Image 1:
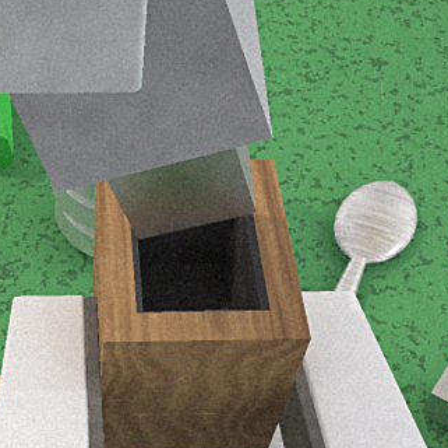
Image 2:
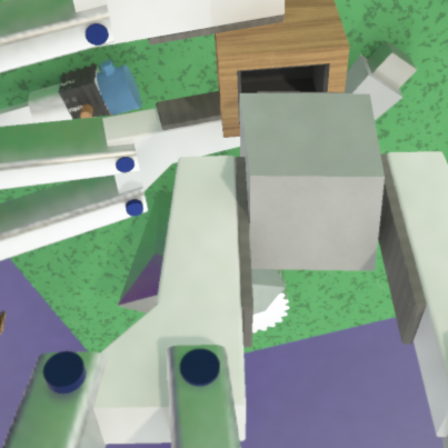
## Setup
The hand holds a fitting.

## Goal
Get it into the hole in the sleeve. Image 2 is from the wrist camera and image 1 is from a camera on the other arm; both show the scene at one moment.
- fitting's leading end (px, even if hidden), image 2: [298, 119]
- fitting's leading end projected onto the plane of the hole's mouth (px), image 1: [182, 230]
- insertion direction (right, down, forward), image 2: [-0.06, -0.74, 0.67]
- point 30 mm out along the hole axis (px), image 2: [303, 197]
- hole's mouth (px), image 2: [282, 94]
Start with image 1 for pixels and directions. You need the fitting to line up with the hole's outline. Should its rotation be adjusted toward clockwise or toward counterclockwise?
It should be adjusted toward counterclockwise.
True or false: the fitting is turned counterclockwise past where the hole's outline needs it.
False
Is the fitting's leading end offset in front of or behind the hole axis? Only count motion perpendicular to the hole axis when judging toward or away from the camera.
behind
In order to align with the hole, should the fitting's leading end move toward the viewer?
yes
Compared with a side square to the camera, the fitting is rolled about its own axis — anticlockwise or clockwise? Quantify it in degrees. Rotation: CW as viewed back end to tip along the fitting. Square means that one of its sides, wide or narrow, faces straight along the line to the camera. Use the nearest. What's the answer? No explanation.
clockwise, 13°
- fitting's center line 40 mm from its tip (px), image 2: [311, 207]
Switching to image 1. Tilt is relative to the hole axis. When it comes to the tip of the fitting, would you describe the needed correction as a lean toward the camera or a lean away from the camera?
Toward
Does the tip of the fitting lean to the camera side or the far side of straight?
It leans to the far side, by 10°.
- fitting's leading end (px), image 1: [192, 163]
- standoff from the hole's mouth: 10 mm
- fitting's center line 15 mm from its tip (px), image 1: [149, 54]
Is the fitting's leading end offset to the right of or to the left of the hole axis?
left
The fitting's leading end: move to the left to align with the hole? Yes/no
no
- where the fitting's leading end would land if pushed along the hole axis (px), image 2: [292, 89]
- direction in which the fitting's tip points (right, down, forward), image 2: [0.05, -0.46, 0.89]
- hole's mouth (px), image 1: [195, 243]
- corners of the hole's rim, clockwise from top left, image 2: [240, 73], [325, 66], [322, 114], [242, 120]
